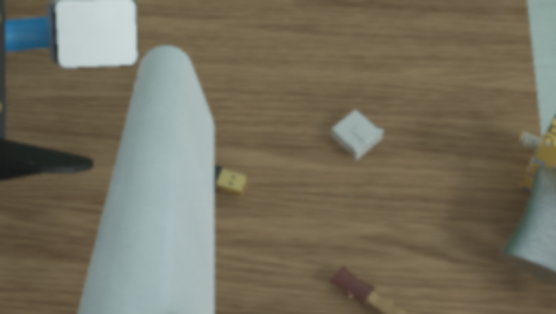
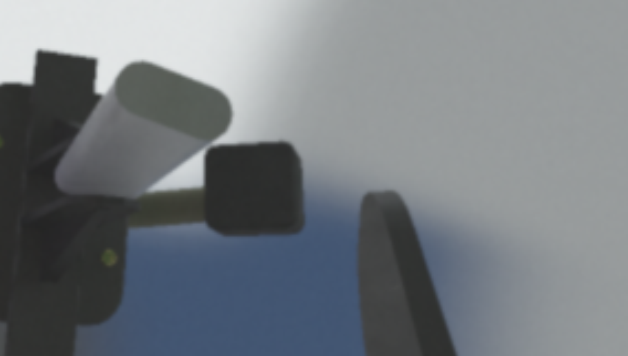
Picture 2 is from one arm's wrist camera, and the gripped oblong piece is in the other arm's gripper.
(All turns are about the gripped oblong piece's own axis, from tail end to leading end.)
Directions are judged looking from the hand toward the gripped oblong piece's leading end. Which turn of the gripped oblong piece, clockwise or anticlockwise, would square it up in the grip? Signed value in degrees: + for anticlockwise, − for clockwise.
-16
